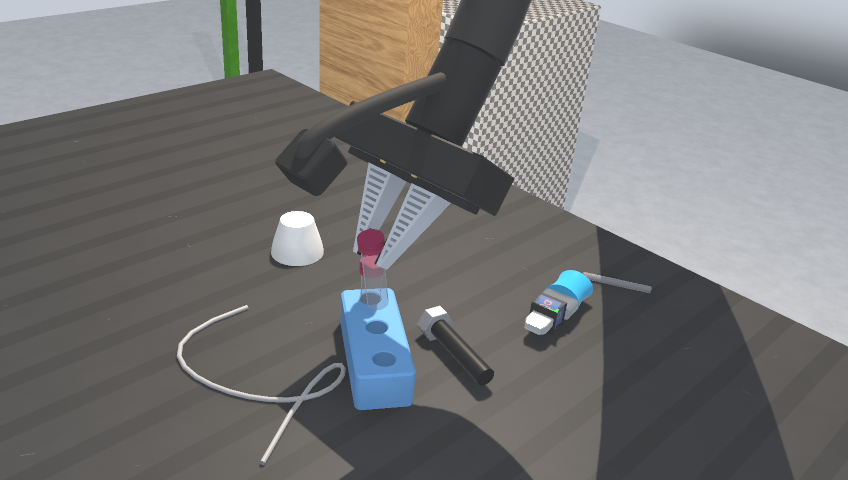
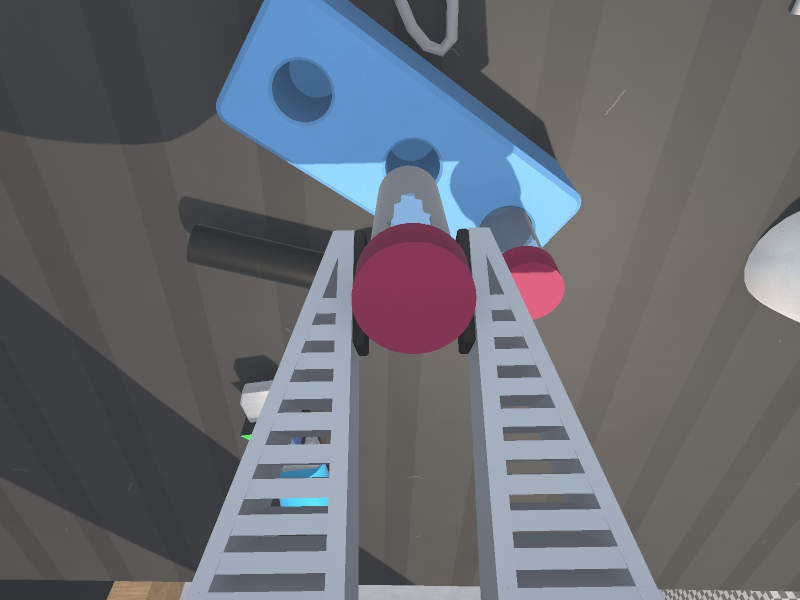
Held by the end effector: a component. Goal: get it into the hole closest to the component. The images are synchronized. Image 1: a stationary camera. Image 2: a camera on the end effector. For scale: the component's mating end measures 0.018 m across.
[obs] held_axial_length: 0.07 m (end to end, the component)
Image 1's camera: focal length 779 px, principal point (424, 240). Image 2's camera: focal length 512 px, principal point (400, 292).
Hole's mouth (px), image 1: (376, 326)
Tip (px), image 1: (378, 303)
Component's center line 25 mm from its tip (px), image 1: (375, 280)
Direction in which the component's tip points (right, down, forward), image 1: [0.05, 0.79, 0.61]
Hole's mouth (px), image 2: (412, 167)
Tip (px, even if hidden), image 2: (408, 195)
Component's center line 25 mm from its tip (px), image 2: (409, 221)
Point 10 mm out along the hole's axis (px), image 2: (413, 179)
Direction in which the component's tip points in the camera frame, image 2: [0.00, -0.43, 0.90]
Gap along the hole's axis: 26 mm
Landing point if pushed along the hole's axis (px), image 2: (407, 162)
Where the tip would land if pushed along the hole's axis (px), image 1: (376, 328)

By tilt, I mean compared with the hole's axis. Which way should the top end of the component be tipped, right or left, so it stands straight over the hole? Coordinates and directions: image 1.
It should be tipped right.

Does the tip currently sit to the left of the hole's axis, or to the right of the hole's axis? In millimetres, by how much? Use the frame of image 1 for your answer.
0 mm

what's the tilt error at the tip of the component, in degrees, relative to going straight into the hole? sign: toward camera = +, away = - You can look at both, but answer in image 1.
-7°

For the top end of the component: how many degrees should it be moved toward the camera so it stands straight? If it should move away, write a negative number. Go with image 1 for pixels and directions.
-7°

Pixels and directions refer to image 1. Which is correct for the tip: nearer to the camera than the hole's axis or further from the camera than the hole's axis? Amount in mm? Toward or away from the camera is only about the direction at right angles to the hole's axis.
Nearer, 2 mm
